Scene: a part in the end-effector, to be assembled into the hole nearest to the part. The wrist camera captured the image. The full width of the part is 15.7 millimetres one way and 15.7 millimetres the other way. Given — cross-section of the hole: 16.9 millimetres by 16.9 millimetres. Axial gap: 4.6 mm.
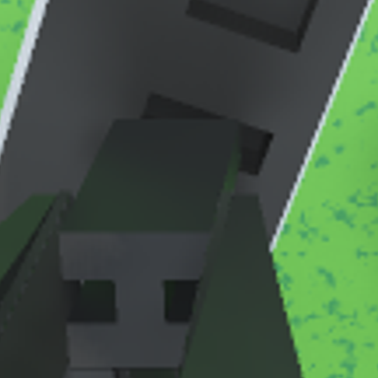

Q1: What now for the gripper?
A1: Swing the part's back end 3° right, pivoting on its tip. Twist it 21° clockwise, as seen from its back end. Move the part 1.4 mm right and 0.7 mm farther from the camera. Then guide it straight in.
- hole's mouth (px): (191,169)
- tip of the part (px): (180,176)
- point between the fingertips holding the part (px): (151,258)
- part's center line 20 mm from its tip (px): (159,241)
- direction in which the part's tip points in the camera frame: [0.00, -0.36, 0.93]
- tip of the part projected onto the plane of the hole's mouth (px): (182,162)
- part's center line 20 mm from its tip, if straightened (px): (167,245)
